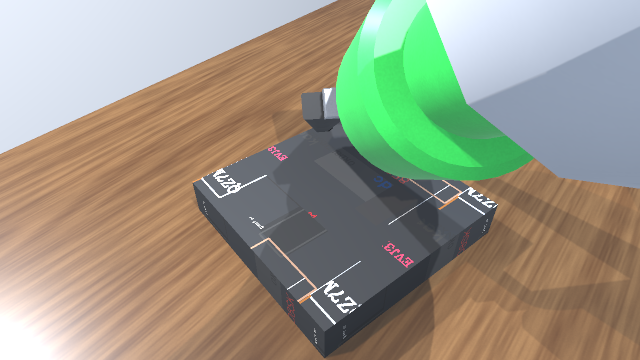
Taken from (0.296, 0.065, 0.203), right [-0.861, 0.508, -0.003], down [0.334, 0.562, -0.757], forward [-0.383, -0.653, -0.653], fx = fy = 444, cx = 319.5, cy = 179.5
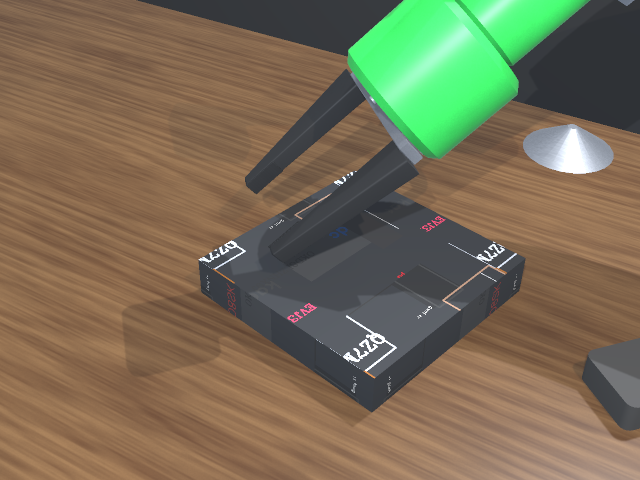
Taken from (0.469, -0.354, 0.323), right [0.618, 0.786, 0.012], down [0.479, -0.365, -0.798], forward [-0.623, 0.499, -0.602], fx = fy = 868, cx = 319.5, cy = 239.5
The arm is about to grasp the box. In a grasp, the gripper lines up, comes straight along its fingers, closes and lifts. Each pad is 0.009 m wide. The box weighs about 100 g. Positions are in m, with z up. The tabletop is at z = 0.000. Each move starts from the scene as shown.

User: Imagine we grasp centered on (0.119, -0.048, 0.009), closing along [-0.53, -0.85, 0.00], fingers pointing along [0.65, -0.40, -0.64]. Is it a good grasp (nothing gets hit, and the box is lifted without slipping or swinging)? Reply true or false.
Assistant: false

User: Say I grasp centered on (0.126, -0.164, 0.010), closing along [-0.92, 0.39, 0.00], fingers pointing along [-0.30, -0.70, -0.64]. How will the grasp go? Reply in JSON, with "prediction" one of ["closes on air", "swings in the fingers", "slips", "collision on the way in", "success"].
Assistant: {"prediction": "collision on the way in"}
